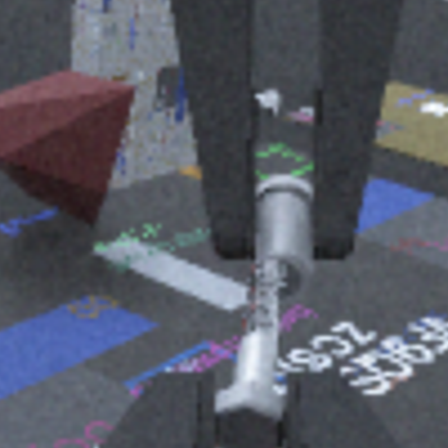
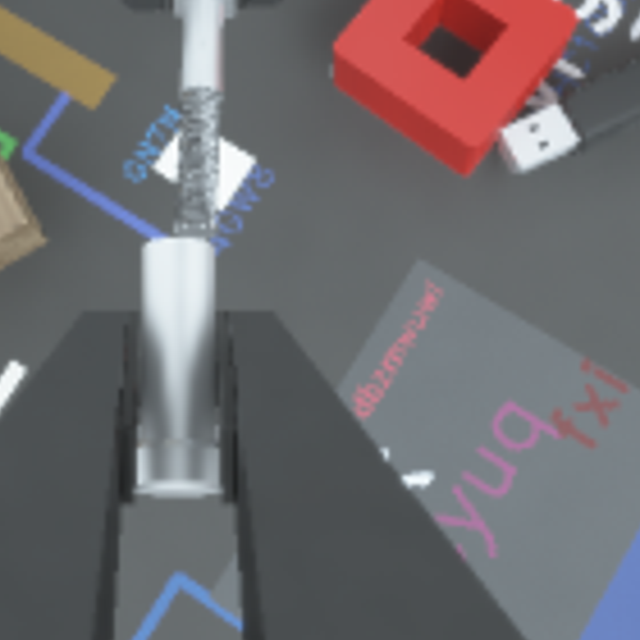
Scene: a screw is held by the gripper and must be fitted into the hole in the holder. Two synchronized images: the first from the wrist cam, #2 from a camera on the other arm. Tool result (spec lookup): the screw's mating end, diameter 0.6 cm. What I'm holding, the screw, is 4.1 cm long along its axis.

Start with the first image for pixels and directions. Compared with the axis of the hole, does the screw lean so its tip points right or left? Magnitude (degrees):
Right, 2°
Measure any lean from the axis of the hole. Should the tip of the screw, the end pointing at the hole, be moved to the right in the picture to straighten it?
No
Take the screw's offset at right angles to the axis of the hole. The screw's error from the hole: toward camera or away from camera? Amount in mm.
Toward camera, 1.7 mm.
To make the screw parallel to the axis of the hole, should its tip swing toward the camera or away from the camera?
Away
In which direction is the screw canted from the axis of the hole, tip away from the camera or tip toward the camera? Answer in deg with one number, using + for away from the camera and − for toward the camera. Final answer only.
-5
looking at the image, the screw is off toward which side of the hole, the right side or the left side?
the left side
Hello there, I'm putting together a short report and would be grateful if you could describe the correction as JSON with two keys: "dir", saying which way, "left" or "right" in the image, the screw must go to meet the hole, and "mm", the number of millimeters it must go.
{"dir": "right", "mm": 2.4}
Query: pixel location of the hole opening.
(282, 279)
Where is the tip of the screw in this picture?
(268, 274)
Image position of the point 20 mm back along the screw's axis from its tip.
(259, 342)
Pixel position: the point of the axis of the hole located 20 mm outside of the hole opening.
(280, 338)
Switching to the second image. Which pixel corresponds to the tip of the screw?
(195, 233)
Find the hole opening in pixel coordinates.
(178, 247)
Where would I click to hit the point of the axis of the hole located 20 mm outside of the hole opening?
(178, 112)
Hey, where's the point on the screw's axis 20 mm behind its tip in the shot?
(200, 103)
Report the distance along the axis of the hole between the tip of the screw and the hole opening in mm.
1.5 mm
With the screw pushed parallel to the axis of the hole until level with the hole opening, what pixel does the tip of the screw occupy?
(195, 244)
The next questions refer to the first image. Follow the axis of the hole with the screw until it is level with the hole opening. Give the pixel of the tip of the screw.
(268, 270)
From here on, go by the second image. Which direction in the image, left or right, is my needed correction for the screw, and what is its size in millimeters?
Left, 2.3 mm
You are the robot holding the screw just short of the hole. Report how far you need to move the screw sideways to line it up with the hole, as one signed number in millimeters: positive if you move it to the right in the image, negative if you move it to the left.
-2.3 mm
